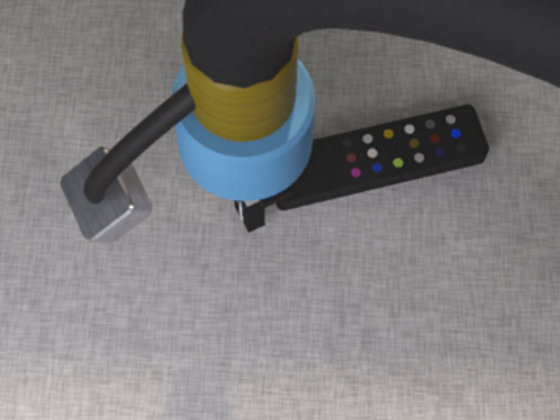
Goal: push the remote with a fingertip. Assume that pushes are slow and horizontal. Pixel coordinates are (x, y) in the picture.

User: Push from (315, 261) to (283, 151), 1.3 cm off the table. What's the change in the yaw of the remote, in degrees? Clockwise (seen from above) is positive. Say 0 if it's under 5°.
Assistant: 28
